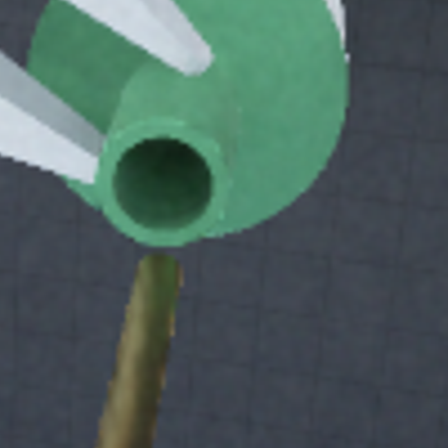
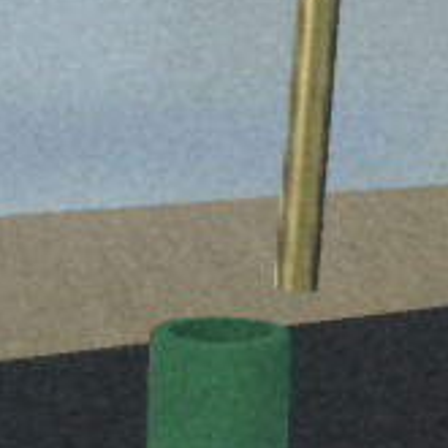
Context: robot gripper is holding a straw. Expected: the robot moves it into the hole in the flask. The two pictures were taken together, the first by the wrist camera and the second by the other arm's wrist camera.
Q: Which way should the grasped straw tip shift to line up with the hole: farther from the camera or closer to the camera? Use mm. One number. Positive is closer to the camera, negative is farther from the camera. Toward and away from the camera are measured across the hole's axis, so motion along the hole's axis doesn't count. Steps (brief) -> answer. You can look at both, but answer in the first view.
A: The first view: tip at (159, 272), hole at (162, 185)
The second view: tip at (295, 287), hole at (220, 329)
Let g be the gap along the axis, d the offset away from the first view's camera, and s the offset to the right in the first view
s ≈ 2.2 mm
In the first view it looks 11.7 mm out along the axis: 0.38 g + 0.92 d - 0.01 s = 11.7
In the second view it looks 6.0 mm out along the axis: 0.98 g + 0.03 d + 0.21 s = 6.0
Solving: g = 5.3 mm, d = 10.5 mm
Answer: 10.5

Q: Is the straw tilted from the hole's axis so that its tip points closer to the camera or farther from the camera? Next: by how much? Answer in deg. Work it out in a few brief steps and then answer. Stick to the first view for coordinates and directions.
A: If it were straight, the straw would be seen about 26° from end-on
It's seen about 28° from end-on
Its back end leans 28 - 26 = 2° farther from the camera, so its tip points closer to the camera
Answer: 2 degrees closer
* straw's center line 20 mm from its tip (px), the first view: (144, 347)
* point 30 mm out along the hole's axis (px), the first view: (140, 279)
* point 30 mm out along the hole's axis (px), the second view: (226, 103)
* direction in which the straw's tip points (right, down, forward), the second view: [-0.07, 0.99, 0.08]
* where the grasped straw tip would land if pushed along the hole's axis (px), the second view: (294, 325)
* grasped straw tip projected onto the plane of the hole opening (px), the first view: (162, 256)

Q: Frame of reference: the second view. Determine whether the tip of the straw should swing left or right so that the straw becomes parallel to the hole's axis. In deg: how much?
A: 2 degrees right

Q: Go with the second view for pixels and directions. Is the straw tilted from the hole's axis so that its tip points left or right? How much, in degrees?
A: 2 degrees left
